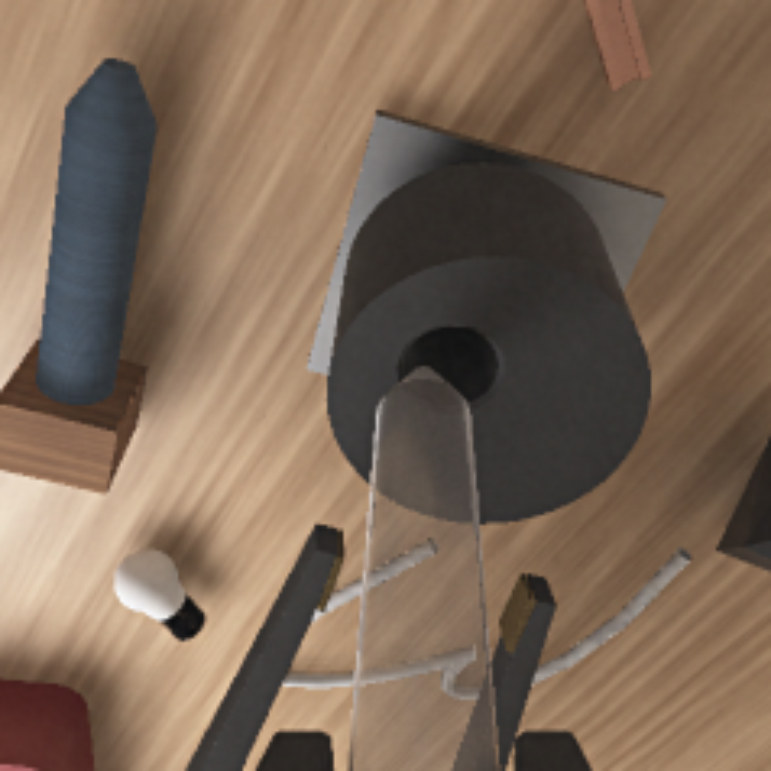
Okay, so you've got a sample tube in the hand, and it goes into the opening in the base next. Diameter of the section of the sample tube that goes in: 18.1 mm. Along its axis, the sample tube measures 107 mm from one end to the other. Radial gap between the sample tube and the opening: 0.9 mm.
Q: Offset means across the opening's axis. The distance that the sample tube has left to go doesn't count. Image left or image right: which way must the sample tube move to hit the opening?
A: Image right
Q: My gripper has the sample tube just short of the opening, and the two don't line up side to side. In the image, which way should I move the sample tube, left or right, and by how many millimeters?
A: Right, 5.8 mm
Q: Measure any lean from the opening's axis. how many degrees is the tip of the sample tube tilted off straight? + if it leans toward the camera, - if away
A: -3°
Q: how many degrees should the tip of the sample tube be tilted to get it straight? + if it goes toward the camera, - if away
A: +3°
